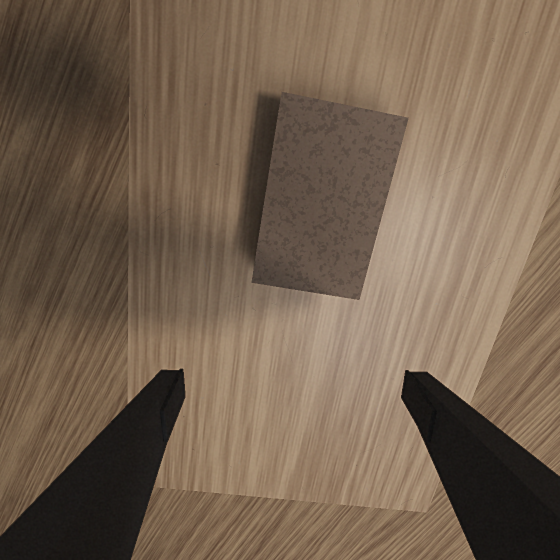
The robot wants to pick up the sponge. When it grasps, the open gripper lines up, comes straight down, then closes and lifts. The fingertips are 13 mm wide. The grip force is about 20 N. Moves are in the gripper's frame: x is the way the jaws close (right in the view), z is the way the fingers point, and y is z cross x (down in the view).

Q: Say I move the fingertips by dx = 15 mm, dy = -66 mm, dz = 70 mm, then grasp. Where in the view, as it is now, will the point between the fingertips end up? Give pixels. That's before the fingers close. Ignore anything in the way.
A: [318, 199]

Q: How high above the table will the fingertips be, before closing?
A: 6 mm

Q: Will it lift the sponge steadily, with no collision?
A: Yes

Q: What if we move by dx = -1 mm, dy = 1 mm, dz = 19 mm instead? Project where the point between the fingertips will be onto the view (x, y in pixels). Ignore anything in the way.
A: [290, 359]

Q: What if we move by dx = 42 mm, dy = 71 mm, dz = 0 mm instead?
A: [378, 512]

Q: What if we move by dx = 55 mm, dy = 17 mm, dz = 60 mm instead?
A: [379, 346]

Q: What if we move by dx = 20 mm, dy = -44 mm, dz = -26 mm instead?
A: [377, 306]
